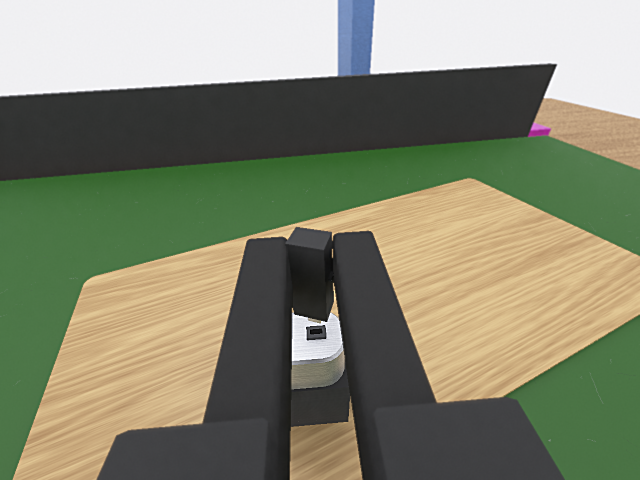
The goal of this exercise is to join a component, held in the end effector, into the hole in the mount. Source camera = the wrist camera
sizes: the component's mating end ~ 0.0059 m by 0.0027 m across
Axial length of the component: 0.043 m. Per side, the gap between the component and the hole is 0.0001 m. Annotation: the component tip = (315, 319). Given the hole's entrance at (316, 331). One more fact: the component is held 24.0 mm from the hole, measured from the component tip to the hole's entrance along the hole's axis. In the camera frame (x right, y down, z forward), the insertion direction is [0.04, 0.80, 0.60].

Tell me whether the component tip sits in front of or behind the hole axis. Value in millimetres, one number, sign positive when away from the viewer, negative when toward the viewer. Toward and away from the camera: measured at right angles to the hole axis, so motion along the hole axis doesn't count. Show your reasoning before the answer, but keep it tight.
Bottom at (315, 319), hole at (316, 331)
Gap along the axis ≈ 24.0 mm
Pushed straight in, it lands at (317, 351)
Its miss has a component of 20.2 px toward the viewer
Scale that way ≈ 1.85 px/mm
Offset = 20.2 / 1.85 = 10.9 mm
So: -10.9

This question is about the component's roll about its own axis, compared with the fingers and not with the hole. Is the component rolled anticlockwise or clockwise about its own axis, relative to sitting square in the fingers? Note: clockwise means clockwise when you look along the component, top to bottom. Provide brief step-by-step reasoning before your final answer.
Across its bottom, its midline runs from (308, 318) to (321, 321)
Square in the fingers, that would run from (308, 320) to (322, 319)
So it's rolled about 21° clockwise
So: clockwise

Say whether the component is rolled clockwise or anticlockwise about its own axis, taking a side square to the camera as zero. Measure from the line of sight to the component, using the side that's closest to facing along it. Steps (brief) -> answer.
Across its bottom, its midline runs from (308, 318) to (321, 321)
Square to the camera, that would run from (308, 320) to (322, 319)
So it's rolled about 21° clockwise
So: clockwise

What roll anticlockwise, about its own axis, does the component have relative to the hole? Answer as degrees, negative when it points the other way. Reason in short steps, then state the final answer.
Across its bottom, its midline runs from (308, 318) to (321, 321)
Matched to the hole, that would run from (308, 320) to (322, 319)
So it's rolled about 21° clockwise
So: -21

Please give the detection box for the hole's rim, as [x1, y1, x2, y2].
[310, 328, 322, 334]

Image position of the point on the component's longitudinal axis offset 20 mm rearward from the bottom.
(312, 286)

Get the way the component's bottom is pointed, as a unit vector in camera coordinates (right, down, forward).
[0.04, 0.80, 0.60]
